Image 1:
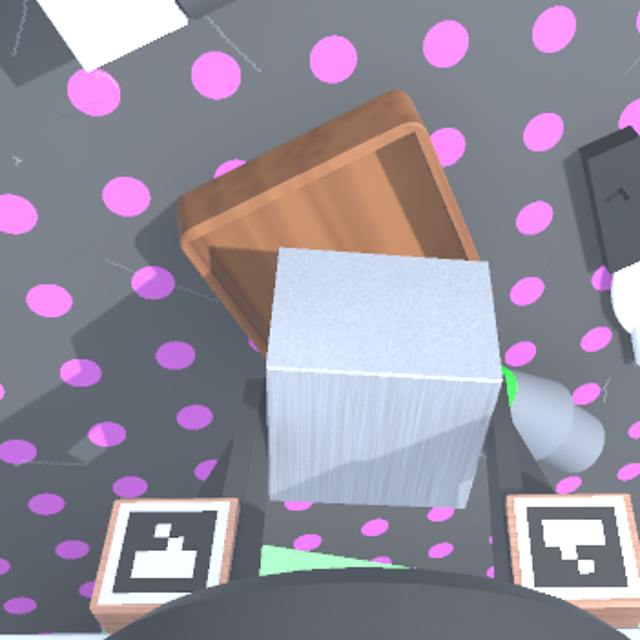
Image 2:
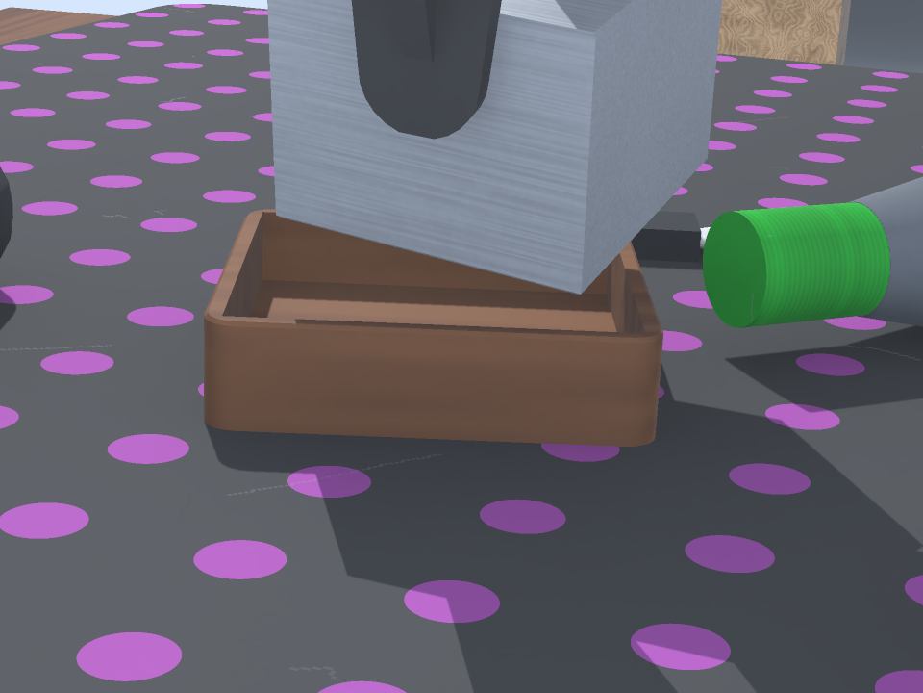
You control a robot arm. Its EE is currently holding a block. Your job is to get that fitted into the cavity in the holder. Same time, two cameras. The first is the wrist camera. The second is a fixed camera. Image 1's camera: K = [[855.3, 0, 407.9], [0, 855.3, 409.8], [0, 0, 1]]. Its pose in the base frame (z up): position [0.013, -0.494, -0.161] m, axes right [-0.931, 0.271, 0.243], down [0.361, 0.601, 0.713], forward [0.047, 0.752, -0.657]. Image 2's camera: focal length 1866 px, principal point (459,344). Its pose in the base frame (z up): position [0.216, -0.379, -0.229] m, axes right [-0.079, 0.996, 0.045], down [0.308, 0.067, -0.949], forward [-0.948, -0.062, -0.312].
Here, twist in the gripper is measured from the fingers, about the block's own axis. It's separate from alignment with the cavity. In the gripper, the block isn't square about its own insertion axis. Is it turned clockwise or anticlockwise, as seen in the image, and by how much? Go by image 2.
clockwise, 7°
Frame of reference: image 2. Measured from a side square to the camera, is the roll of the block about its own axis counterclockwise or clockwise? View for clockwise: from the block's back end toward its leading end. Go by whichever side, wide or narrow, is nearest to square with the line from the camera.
Clockwise
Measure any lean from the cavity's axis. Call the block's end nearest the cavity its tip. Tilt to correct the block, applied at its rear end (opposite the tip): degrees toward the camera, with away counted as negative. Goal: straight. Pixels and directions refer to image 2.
-13°
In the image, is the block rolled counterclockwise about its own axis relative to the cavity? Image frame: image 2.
No
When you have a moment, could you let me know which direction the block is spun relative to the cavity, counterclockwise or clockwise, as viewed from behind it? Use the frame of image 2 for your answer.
Clockwise
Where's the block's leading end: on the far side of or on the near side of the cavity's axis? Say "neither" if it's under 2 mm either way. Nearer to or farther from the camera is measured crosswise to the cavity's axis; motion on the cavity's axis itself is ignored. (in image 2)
neither
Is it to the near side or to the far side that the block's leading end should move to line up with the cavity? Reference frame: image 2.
Near side
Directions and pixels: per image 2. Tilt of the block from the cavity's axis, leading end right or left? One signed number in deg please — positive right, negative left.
1
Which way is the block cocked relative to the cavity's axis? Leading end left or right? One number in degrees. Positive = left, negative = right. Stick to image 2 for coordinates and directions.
-1
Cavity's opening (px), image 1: (350,274)
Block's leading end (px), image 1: (376,327)
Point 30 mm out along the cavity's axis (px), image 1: (387,389)
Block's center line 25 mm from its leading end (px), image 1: (376,436)
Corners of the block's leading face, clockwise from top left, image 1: (279,245), (488,260), (456,394), (280,385)
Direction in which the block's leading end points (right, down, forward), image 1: [-0.02, -0.77, 0.64]
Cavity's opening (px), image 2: (436,266)
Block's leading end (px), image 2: (498,188)
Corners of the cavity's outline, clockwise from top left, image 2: (262,211), (611,226), (645,333), (222,315)
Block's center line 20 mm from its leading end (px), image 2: (503,11)
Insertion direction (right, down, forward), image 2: [-0.04, 0.95, 0.31]
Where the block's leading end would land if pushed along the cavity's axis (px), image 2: (494,267)
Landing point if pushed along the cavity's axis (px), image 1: (366,296)
